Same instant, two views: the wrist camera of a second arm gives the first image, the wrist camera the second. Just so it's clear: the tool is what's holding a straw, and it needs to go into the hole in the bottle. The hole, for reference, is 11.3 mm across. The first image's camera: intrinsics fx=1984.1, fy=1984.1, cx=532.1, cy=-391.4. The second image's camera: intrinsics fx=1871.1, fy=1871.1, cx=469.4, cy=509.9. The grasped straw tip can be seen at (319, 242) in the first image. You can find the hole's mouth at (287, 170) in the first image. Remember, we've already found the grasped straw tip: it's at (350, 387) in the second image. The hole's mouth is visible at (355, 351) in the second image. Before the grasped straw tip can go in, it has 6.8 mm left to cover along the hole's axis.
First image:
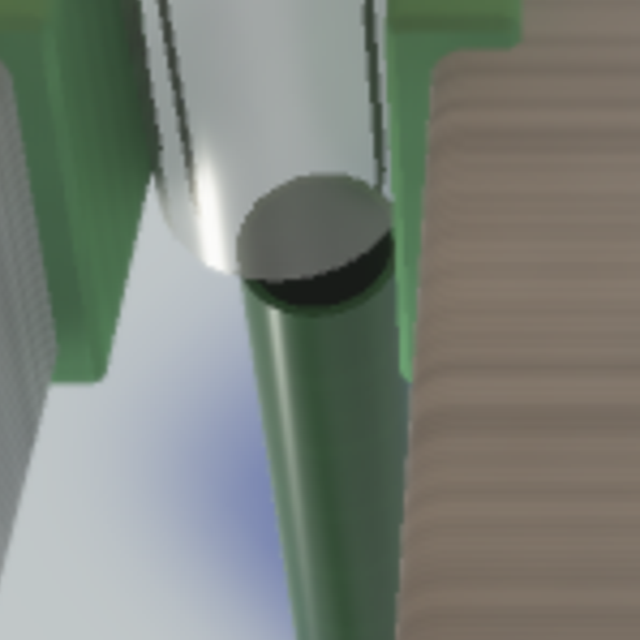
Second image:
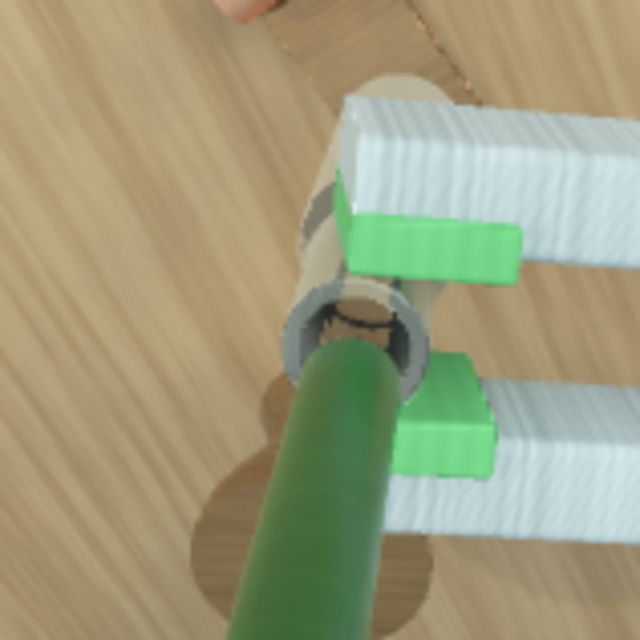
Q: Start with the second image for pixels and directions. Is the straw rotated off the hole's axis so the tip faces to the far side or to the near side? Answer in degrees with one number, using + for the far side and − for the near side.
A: 0

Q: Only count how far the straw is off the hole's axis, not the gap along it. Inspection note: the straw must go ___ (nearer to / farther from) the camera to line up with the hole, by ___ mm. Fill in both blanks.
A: Nearer to, 1.4 mm
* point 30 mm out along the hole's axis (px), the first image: (321, 450)
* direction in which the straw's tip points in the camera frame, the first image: [0.00, -0.79, -0.61]
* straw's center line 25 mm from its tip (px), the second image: (329, 484)
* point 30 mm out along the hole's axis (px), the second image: (331, 461)
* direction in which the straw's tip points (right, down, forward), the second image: [0.01, -0.39, 0.92]
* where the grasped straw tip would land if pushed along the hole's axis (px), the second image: (354, 364)
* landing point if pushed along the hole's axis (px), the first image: (312, 172)
